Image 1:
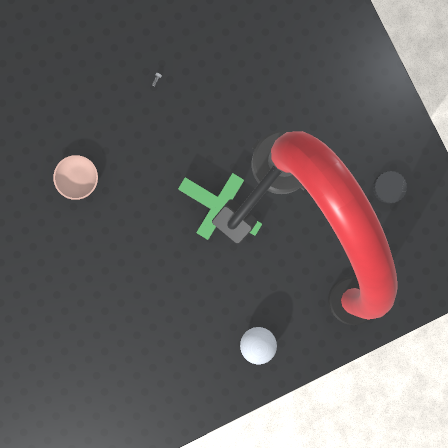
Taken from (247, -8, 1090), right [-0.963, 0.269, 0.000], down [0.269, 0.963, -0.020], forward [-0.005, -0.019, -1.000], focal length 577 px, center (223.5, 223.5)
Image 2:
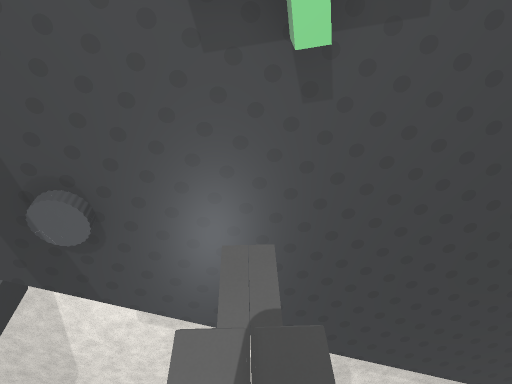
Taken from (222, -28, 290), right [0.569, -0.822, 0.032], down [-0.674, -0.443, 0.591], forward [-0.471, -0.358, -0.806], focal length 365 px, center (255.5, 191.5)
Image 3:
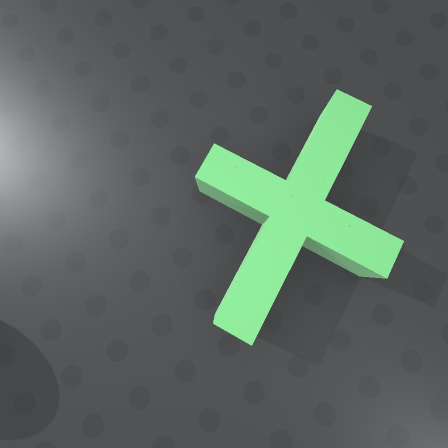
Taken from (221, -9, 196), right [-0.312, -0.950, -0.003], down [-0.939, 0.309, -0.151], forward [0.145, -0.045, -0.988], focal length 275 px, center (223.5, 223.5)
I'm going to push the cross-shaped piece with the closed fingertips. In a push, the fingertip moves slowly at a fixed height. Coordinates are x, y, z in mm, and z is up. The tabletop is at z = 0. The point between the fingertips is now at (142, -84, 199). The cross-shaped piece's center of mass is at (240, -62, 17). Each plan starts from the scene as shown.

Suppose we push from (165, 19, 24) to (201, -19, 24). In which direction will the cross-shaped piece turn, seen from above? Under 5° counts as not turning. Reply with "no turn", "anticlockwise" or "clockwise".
no turn

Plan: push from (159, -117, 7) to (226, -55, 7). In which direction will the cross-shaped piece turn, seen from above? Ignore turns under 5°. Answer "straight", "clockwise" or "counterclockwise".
clockwise

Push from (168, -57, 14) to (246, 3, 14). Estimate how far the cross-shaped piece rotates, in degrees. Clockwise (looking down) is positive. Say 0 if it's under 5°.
44

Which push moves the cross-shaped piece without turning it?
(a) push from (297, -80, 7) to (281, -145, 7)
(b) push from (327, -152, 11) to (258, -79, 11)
(b)

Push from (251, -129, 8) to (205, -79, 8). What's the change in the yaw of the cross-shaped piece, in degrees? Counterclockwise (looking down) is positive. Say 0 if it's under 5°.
-26

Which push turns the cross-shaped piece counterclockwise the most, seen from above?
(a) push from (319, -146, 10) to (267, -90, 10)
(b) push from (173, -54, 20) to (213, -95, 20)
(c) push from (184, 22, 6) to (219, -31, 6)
(b)

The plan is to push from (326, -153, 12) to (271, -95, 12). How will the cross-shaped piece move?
It slides along with almost no turn.

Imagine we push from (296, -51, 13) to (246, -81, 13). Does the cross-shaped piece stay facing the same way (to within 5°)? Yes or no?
No
